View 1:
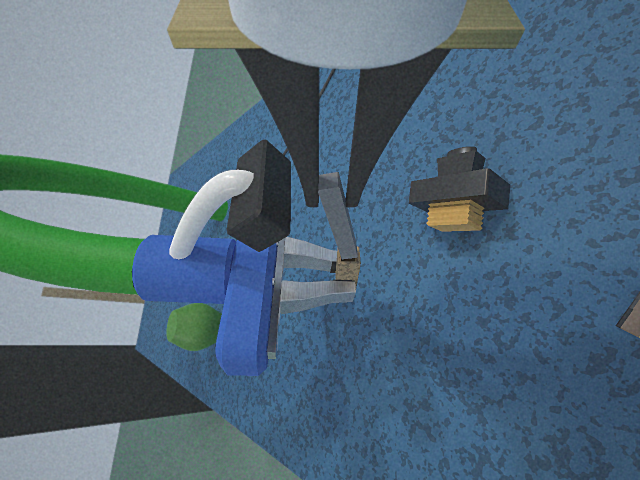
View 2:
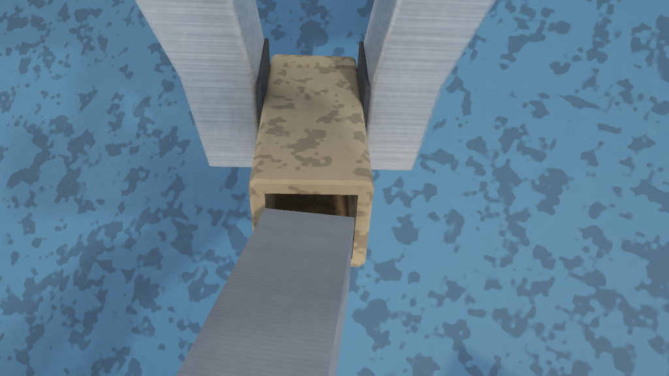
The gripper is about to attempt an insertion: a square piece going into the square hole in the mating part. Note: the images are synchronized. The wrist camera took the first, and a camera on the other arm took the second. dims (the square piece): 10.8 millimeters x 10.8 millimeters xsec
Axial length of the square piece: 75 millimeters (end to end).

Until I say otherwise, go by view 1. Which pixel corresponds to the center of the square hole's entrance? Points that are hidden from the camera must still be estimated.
(349, 254)
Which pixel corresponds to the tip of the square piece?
(349, 251)
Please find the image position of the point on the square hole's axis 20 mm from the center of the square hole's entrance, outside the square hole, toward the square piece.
(351, 236)
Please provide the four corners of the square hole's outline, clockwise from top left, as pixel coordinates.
(340, 248), (356, 248), (358, 261), (341, 261)
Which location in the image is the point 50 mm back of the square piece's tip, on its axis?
(336, 210)
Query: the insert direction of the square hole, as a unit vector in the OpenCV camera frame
[0.00, 0.63, 0.78]
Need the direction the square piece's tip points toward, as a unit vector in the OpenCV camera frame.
[0.22, 0.49, 0.84]
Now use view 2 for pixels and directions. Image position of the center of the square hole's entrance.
(311, 228)
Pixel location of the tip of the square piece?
(309, 248)
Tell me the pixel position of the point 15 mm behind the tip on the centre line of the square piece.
(283, 330)
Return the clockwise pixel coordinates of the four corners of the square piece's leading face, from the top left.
(271, 210), (349, 218), (344, 283), (271, 275)
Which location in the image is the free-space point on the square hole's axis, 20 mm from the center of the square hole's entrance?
(308, 366)
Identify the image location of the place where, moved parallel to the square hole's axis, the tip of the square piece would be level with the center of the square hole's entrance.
(309, 228)
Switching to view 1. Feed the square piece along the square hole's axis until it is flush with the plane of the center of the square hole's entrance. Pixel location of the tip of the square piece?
(349, 255)
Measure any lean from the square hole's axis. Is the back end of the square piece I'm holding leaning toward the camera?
Yes.
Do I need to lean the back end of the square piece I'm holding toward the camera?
No.
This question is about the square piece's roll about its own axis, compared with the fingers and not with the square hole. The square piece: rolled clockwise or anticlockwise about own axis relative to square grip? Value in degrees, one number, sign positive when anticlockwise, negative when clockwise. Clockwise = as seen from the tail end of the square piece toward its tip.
1
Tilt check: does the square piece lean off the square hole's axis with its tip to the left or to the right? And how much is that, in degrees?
Right, 11°
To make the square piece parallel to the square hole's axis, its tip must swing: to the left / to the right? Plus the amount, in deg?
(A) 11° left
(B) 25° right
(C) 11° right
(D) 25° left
A
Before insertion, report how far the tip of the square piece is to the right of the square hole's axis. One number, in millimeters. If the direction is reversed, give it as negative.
0.0
